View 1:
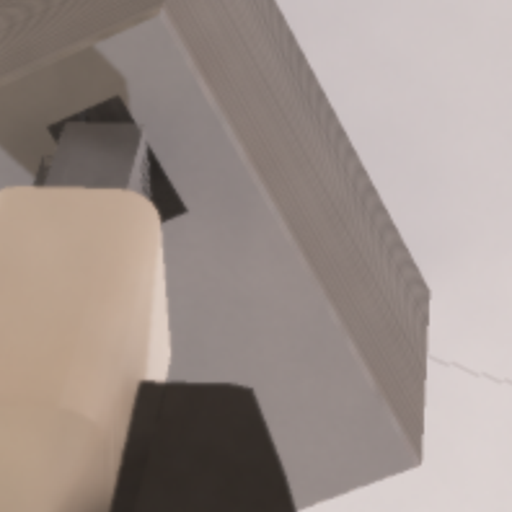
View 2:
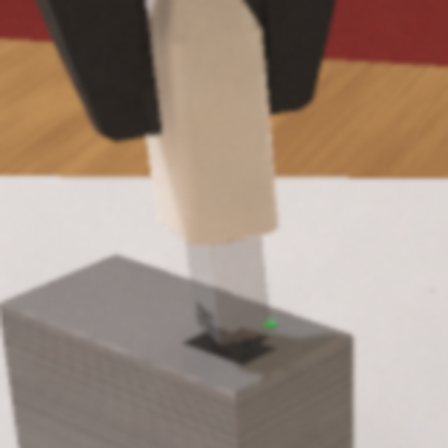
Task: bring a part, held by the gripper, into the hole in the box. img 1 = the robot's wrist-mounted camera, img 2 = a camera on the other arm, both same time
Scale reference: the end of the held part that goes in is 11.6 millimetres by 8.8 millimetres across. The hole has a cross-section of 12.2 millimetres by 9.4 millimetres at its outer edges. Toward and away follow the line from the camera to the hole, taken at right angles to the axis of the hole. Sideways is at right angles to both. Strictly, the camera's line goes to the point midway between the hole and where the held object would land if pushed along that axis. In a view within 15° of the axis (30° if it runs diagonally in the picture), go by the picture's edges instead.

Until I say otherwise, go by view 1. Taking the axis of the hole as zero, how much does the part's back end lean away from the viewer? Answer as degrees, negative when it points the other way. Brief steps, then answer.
If it were straight, the part would be seen about 28° from end-on
It's seen about 34° from end-on
Its back end leans 34 - 28 = 6° away from the viewer, so its tip points toward the viewer
=> 6
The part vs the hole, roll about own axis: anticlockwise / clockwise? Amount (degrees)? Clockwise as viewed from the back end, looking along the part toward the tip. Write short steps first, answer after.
Across its tip, its midline runs from (59, 178) to (163, 181)
Matched to the hole, that would run from (67, 198) to (156, 161)
So it's rolled about 27° clockwise
=> 27° clockwise
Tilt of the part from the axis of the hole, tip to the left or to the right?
Left
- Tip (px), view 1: (111, 180)
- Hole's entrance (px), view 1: (118, 169)
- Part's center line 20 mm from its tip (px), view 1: (70, 320)
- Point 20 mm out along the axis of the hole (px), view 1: (71, 282)
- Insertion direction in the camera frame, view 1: [0.03, -0.50, 0.87]
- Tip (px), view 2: (229, 329)
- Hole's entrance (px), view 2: (228, 345)
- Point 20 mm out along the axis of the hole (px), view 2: (221, 212)
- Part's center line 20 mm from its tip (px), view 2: (213, 190)
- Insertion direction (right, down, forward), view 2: [0.03, 0.83, 0.56]
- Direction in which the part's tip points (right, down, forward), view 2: [0.09, 0.88, 0.47]
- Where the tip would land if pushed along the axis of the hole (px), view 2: (230, 346)
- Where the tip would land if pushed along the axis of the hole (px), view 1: (116, 167)
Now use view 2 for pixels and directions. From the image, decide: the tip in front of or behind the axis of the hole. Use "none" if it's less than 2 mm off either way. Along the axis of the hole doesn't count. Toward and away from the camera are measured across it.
none
